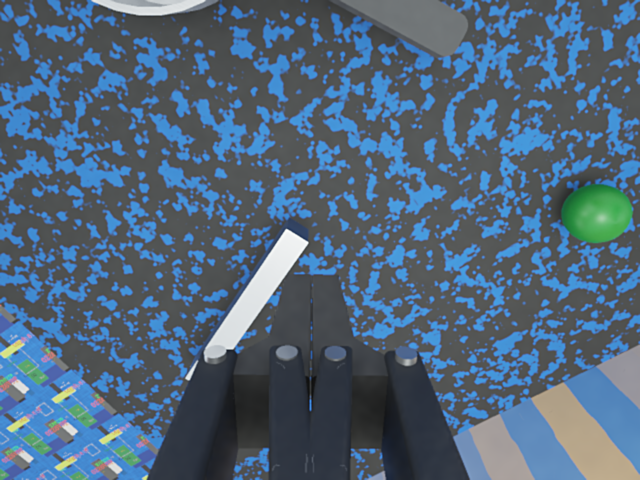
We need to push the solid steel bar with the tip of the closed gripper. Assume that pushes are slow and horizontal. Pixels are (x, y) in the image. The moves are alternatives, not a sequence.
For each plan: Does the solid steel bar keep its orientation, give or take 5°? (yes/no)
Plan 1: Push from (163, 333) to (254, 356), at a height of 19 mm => no
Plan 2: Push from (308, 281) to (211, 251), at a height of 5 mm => no
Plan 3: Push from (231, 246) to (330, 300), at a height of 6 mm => no
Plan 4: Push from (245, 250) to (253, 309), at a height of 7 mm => no
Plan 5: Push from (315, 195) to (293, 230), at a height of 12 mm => yes
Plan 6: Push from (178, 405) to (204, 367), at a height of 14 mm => yes
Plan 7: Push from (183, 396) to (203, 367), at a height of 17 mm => yes
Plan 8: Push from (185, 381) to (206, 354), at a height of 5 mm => yes
